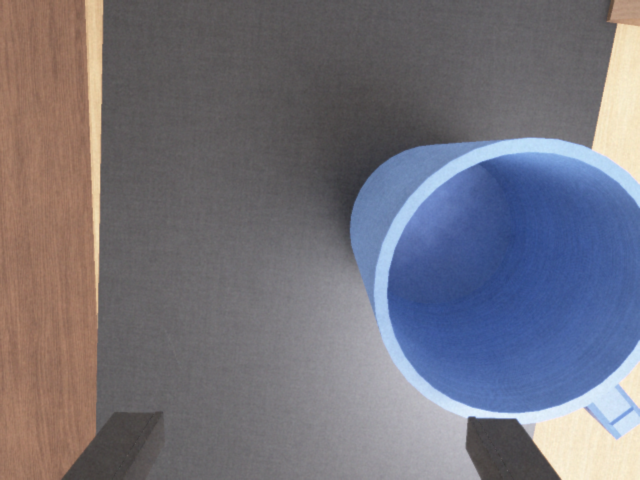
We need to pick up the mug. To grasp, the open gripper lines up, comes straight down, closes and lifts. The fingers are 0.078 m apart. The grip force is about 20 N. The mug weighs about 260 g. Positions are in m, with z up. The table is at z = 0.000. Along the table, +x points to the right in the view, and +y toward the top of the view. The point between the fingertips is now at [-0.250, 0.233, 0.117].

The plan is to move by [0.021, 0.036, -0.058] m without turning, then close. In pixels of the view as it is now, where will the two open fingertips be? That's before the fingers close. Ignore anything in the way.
[266, 246] and [479, 250]

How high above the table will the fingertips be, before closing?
0.059 m

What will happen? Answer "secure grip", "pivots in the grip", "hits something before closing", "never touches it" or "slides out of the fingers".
secure grip
